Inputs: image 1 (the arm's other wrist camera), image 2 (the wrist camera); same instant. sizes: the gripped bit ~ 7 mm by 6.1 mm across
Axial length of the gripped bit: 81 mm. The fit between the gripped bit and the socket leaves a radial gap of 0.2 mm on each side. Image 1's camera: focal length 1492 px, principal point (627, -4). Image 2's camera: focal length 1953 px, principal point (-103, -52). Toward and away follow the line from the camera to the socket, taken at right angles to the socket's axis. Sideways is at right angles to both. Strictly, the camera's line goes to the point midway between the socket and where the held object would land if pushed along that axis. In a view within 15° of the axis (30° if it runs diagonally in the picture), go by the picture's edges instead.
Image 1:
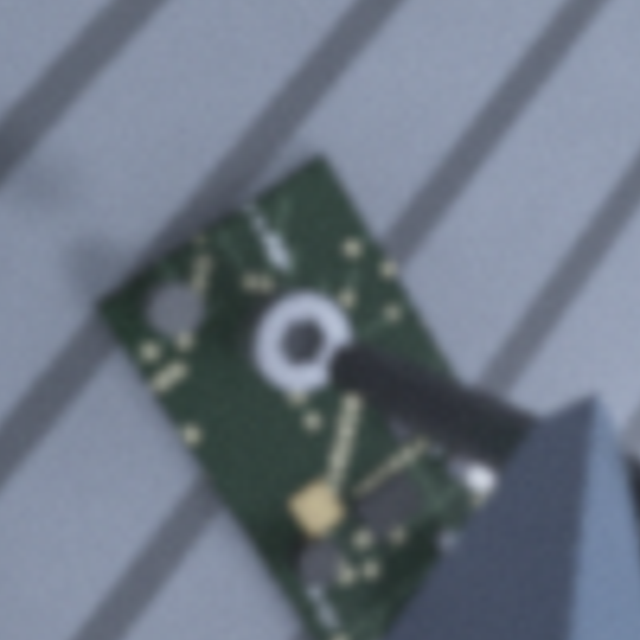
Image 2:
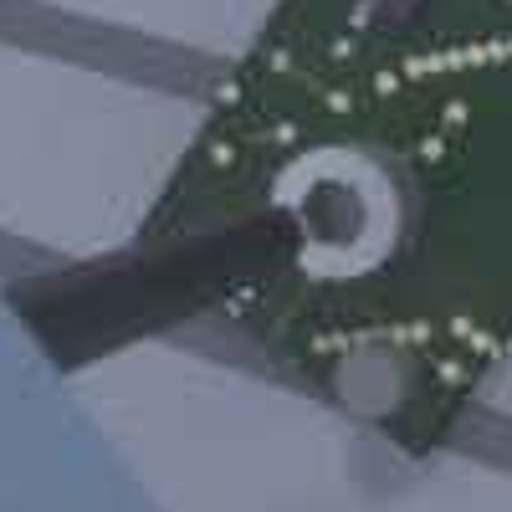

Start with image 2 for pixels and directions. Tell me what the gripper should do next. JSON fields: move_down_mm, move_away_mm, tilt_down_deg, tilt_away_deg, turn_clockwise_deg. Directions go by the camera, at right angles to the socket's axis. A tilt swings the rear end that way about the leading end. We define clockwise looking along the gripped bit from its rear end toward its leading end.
{"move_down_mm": 0.1, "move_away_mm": 0.1, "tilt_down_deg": 0, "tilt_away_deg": 0, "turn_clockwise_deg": 0}

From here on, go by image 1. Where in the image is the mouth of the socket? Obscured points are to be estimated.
(303, 342)

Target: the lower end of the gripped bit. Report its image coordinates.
(348, 364)

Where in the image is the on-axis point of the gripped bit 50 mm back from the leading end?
(513, 443)

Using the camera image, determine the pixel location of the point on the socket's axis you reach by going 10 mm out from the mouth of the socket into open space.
(325, 353)

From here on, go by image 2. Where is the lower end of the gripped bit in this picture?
(272, 236)

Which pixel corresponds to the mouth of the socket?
(333, 213)

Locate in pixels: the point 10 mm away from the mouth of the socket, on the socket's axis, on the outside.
(302, 225)

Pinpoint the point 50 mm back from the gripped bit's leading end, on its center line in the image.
(35, 331)

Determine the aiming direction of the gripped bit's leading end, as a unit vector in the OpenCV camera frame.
[0.49, 0.00, 0.87]

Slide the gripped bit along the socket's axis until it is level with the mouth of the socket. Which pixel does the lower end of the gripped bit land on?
(334, 211)

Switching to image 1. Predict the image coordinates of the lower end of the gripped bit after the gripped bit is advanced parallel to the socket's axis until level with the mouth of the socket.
(304, 342)
